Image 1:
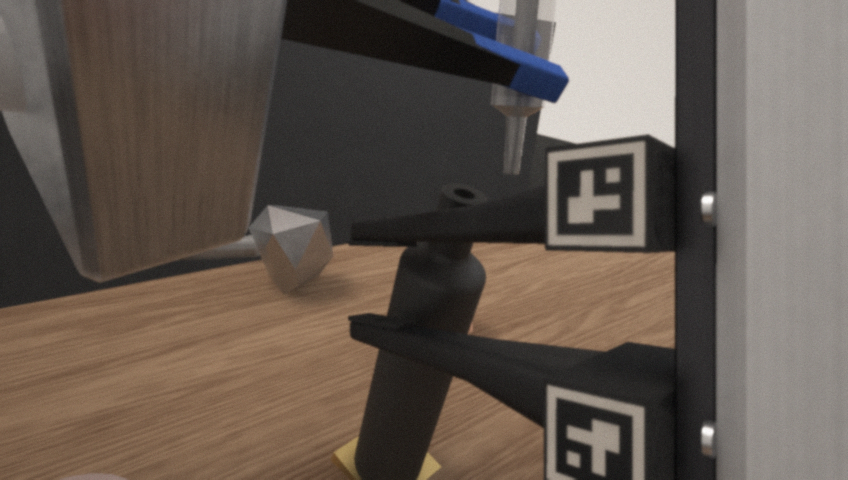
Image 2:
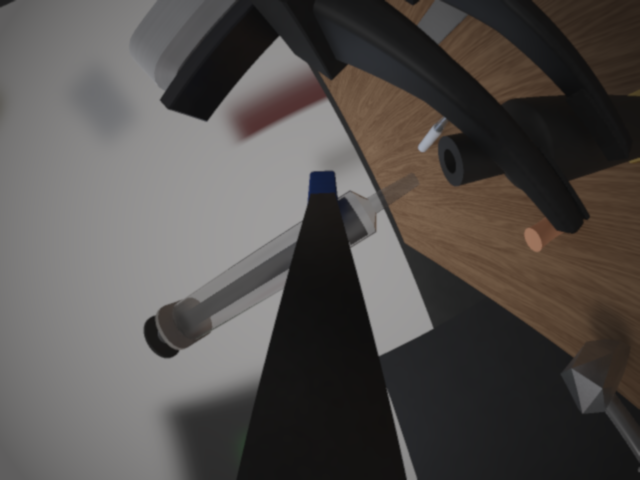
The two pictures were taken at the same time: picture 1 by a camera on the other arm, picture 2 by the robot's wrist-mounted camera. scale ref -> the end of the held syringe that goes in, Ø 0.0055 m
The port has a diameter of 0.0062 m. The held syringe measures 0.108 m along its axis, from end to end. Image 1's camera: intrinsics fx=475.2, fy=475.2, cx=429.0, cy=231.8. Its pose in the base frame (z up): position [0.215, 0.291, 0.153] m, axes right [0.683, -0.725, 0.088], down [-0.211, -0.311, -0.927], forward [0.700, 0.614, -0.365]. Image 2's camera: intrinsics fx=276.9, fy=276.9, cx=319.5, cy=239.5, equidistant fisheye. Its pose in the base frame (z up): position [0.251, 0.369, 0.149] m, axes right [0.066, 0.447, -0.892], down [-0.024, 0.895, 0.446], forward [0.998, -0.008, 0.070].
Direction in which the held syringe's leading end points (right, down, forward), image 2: [0.84, -0.53, -0.11]
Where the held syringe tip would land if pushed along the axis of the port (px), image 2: (425, 176)
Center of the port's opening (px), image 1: (464, 193)
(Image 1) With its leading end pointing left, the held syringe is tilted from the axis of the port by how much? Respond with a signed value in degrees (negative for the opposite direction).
-12
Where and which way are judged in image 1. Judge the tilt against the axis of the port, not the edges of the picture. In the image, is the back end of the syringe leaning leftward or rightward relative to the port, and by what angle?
Leftward, 12°
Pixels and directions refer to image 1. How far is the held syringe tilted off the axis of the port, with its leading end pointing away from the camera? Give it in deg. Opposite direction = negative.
-10
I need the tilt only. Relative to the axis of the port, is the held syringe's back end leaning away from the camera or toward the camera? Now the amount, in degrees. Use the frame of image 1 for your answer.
Away, 10°
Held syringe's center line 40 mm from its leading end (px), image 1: (525, 25)
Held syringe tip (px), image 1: (511, 173)
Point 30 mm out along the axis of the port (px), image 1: (496, 81)
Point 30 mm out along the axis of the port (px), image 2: (330, 192)
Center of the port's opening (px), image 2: (449, 161)
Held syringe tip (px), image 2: (415, 178)
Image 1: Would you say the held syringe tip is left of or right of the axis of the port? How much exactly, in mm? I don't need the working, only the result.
Right, 11 mm
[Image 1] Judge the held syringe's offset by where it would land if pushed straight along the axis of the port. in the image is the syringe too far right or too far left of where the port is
too far right
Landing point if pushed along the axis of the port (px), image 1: (507, 183)
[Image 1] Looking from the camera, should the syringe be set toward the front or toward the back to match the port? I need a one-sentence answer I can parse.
It should be set toward the front.
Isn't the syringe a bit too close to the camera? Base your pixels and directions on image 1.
No
